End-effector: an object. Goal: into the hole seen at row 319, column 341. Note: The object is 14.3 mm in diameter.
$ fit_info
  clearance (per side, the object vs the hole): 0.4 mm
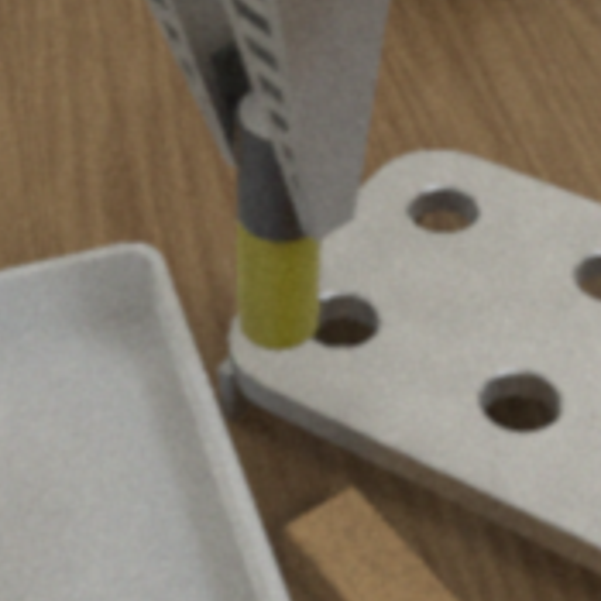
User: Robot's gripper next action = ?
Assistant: Swing the object's top 3° left and 6° away from the camera, pivoting on its tip. Shift the object 11.9 mm right and 15.2 mm away from the camera. Then push it straight in.
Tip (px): (278, 321)
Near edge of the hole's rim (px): (343, 347)
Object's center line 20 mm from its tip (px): (279, 245)
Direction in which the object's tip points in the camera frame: [-0.07, 0.66, 0.74]

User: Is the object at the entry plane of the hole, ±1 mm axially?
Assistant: No
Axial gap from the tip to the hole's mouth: 15.4 mm
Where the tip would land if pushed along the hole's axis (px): (282, 379)
